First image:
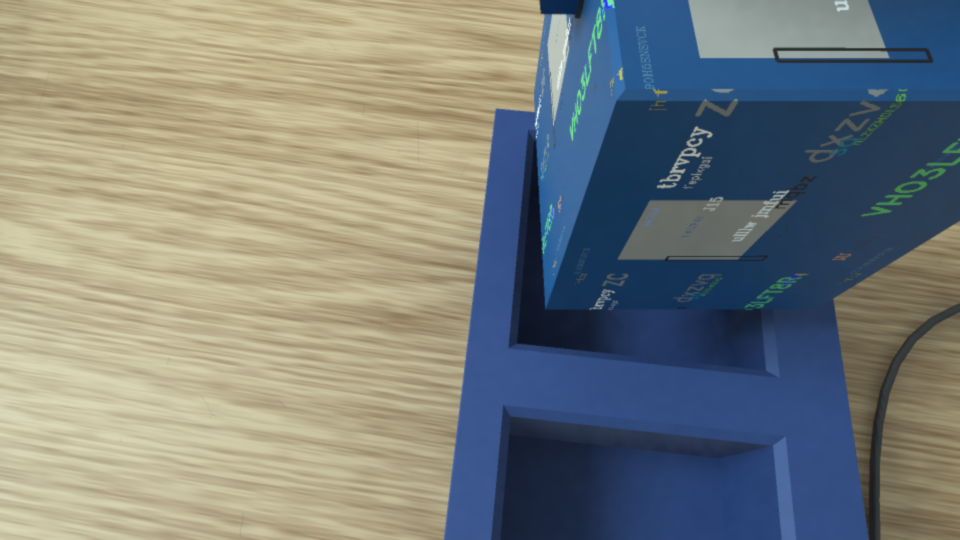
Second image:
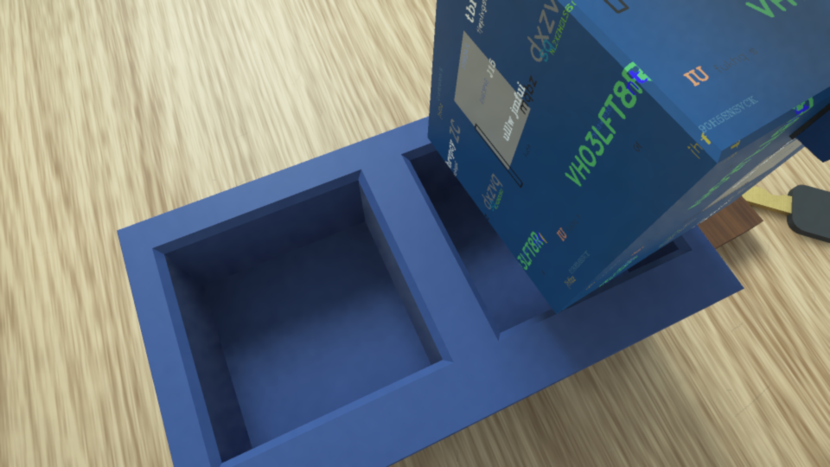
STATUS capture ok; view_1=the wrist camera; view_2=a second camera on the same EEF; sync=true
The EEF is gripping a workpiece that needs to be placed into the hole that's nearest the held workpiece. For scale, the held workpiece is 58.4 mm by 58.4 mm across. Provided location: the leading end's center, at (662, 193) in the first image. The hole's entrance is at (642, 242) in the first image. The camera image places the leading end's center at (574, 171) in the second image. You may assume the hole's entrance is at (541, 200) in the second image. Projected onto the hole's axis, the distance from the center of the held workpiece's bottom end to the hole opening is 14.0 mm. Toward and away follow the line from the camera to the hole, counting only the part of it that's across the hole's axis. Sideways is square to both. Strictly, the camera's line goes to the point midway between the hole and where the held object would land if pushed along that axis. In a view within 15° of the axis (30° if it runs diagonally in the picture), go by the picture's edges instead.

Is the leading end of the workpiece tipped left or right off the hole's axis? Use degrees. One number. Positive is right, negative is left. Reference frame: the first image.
0
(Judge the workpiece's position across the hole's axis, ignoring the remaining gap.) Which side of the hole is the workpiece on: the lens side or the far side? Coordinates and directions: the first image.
the far side
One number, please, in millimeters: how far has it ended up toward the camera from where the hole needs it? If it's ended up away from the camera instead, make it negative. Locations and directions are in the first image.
-6 mm
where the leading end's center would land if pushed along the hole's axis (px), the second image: (560, 195)
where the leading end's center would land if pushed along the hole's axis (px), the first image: (645, 221)
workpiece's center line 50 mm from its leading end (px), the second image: (660, 26)
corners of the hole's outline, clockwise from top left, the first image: (534, 136), (750, 157), (770, 368), (517, 341)
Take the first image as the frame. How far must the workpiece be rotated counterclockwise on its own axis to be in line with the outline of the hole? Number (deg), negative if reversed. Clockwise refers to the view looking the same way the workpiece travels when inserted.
-6
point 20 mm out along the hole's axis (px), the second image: (560, 164)
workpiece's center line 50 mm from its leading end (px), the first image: (757, 27)
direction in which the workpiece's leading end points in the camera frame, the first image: [-0.01, 0.40, 0.92]
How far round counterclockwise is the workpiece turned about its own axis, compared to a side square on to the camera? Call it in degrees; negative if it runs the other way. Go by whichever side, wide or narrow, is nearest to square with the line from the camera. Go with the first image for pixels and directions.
32
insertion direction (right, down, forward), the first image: [-0.01, 0.40, 0.92]
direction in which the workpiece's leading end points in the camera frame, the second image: [-0.02, 0.41, 0.91]
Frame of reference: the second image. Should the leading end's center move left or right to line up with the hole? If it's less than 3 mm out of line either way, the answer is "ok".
left
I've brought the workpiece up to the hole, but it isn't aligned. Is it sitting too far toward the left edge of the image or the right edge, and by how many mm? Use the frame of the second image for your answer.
The right edge, 4 mm
